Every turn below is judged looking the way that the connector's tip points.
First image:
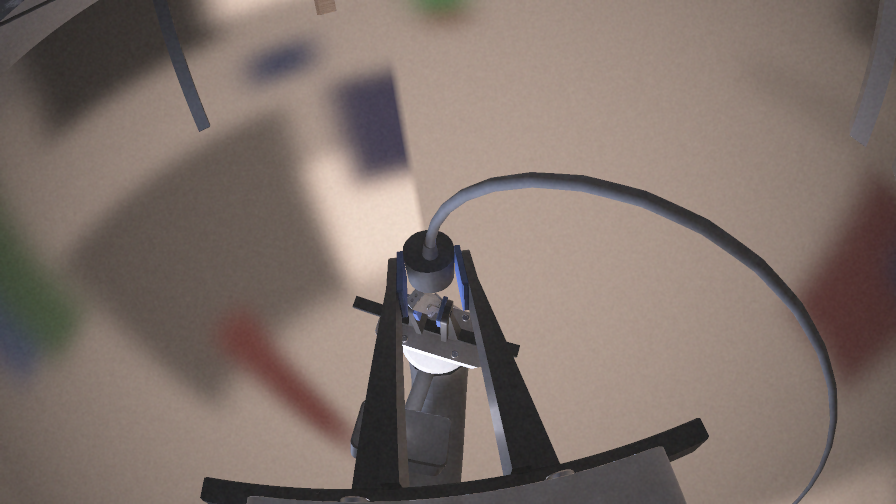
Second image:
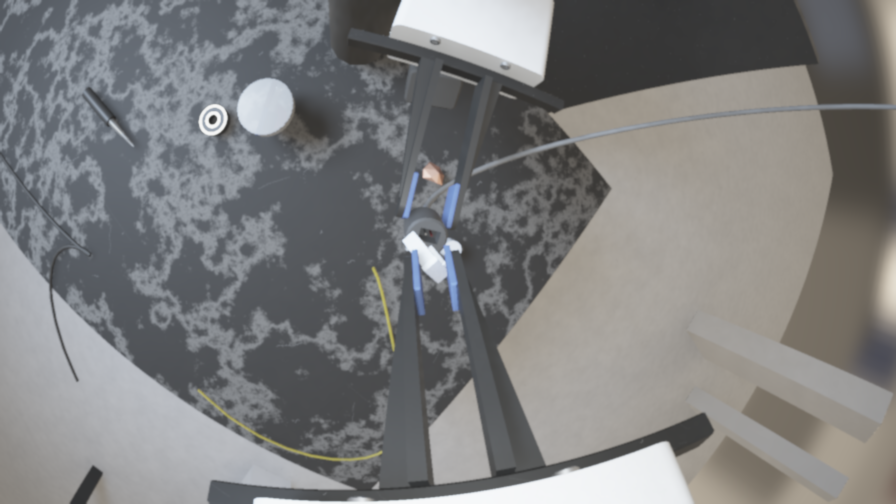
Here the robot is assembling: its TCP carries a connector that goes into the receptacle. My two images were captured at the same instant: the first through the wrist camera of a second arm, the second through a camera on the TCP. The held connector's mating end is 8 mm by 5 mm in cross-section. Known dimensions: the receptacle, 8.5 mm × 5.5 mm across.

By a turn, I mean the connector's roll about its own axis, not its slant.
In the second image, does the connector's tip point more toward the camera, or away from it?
away
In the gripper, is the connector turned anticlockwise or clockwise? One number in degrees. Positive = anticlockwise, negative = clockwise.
26.3
